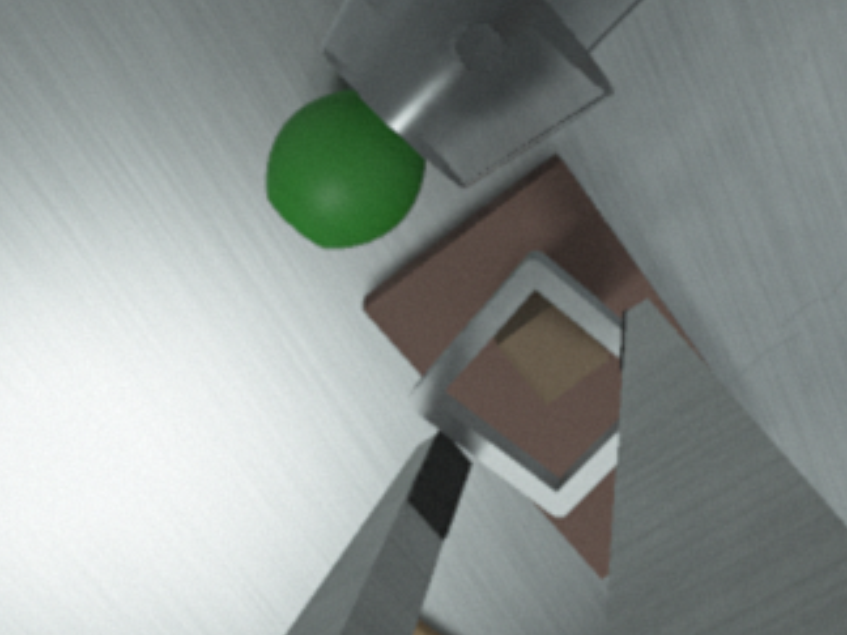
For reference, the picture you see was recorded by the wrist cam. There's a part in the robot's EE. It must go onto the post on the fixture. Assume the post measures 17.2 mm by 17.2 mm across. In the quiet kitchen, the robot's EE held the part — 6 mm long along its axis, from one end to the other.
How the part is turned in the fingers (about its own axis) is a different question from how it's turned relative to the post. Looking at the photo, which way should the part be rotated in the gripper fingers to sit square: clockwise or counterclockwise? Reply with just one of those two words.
clockwise
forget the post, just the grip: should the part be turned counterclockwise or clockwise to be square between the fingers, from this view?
clockwise
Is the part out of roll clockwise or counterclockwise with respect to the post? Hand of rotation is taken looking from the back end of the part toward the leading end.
counterclockwise
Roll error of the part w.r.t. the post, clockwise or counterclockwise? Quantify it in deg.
counterclockwise, 14°
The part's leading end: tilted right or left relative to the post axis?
right
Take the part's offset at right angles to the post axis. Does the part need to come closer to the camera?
No.
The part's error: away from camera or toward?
Toward the camera.
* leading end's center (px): [549, 382]
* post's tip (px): [554, 351]
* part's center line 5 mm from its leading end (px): [546, 394]
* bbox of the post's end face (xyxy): [496, 296, 611, 405]
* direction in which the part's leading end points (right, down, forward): [0.01, -0.40, 0.92]
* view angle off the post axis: 21°
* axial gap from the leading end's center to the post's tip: 33.7 mm
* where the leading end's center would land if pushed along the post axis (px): [526, 323]
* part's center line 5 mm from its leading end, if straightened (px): [553, 393]
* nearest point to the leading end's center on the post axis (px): [583, 415]
